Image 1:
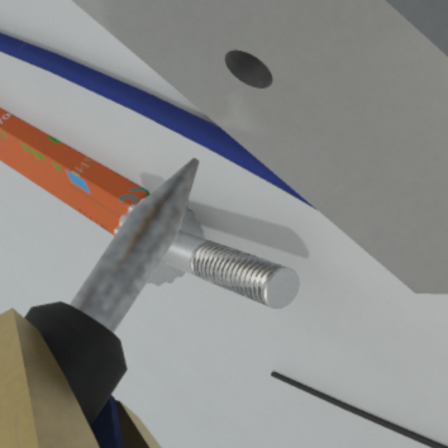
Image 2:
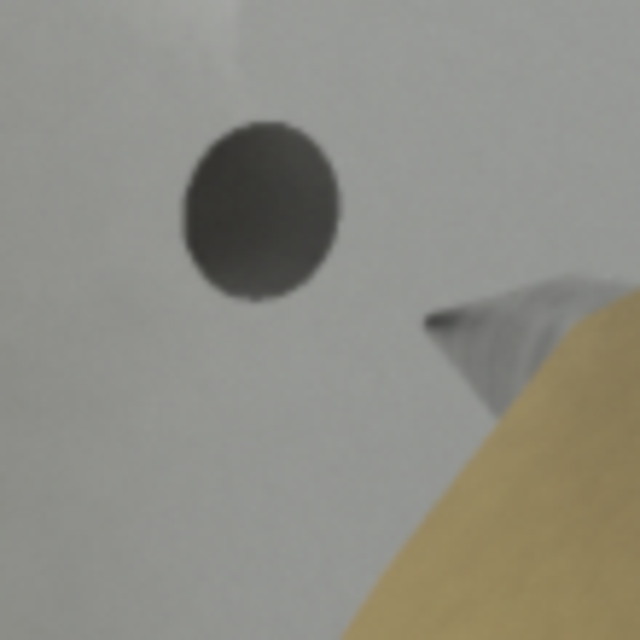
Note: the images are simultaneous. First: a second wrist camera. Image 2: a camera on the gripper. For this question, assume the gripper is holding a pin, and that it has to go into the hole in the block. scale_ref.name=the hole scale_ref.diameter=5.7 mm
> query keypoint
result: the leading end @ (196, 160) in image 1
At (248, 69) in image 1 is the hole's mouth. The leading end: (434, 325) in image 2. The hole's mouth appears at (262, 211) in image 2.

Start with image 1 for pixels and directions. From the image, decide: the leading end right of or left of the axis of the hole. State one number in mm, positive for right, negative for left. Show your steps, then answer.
Leading end at (196, 160), hole at (248, 69)
Gap along the axis ≈ 11.7 mm
Pushed straight in, it lands at (264, 70)
Its miss has a component of 13.6 px right
Scale that way ≈ 9.76 px/mm
Offset = 13.6 / 9.76 = 1.4 mm
So: +1.4
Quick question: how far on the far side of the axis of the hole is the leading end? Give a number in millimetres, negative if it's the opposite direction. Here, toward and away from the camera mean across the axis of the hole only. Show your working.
Image 1: leading end at (196, 160), hole at (248, 69)
Image 2: leading end at (434, 325), hole at (262, 211)
Let g be the gap along the axis, d the offset away from image 1's camera, and s the offset to the right in image 1
s ≈ 1.4 mm
In image 1 it looks 9.5 mm out along the axis: 0.88 g + 0.47 d = 9.5
In image 2 it looks 2.1 mm across the axis (down is positive): -0.94 d + 0.34 s = 2.1
Solving: g = 11.7 mm, d = -1.7 mm
So: -1.7
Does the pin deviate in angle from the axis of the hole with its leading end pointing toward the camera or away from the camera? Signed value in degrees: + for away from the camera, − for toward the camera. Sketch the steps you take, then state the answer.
If it were straight, the pin would be seen about 69° from end-on
It's seen about 69° from end-on
Its rear end leans 69 - 69 = 0°
So: 0
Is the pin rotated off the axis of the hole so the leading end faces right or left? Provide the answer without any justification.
left
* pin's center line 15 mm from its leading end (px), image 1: (115, 282)
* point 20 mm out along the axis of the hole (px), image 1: (133, 219)
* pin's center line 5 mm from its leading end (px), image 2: (524, 352)
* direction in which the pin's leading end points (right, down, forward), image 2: [-0.56, -0.10, 0.82]
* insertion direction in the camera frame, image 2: [-0.61, -0.09, 0.79]
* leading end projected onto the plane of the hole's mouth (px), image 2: (227, 273)
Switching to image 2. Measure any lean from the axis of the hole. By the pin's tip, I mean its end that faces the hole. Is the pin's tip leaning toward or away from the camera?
It's leaning away from the camera.
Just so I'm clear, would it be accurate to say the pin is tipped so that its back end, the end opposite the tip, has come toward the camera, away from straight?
Yes
